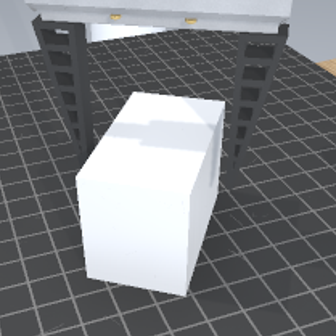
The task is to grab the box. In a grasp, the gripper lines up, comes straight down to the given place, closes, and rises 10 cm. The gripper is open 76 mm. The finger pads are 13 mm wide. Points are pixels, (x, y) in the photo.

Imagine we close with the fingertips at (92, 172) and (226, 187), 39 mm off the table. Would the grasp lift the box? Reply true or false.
true
